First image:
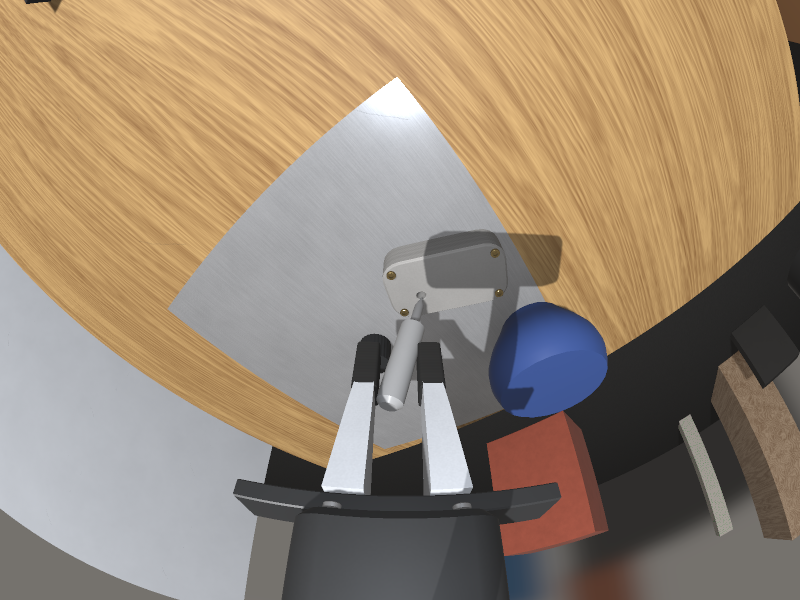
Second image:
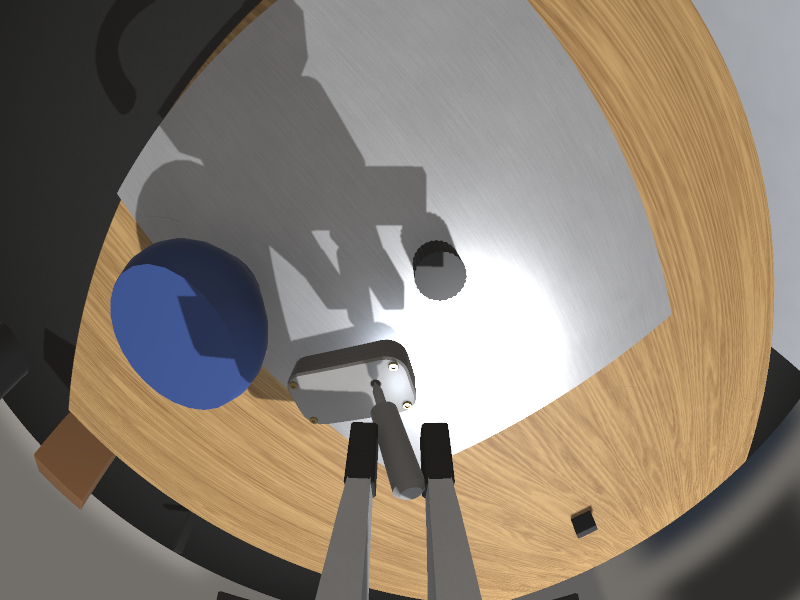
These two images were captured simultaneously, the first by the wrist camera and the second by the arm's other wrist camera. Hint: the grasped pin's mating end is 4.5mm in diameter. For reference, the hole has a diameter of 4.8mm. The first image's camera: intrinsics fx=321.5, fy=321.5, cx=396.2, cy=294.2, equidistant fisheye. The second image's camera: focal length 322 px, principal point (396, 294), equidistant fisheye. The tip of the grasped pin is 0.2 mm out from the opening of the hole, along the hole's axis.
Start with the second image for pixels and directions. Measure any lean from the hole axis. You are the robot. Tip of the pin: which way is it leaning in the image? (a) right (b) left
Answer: b
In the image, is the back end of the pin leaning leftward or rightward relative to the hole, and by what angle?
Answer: Rightward, 13.6°
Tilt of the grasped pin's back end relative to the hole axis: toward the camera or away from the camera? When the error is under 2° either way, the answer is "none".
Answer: Toward
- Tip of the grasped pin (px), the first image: (421, 297)
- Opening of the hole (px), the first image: (421, 295)
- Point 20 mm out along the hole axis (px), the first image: (423, 323)
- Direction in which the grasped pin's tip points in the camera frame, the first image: [0.25, -0.65, 0.71]
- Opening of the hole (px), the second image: (375, 384)
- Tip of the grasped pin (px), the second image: (374, 382)
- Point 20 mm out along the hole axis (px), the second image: (372, 414)
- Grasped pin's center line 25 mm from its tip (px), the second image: (386, 418)
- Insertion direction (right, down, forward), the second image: [0.01, -0.41, 0.91]
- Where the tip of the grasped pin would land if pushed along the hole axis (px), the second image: (374, 382)
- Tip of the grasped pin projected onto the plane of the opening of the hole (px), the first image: (421, 297)
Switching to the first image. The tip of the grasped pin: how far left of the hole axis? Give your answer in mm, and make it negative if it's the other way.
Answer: -0.1
